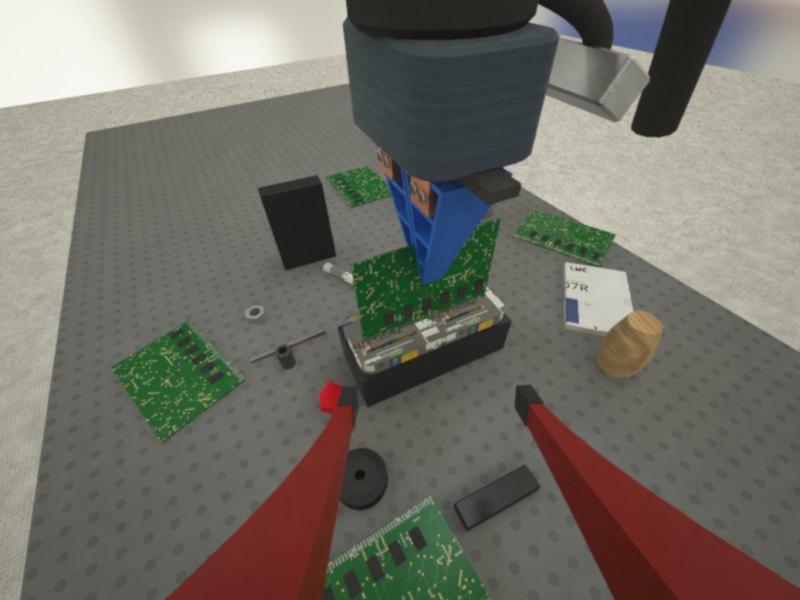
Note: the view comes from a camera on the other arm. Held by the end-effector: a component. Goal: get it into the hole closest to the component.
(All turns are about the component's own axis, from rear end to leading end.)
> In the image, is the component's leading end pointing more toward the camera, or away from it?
Away
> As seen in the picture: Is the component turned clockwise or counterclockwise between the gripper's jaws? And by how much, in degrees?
0°
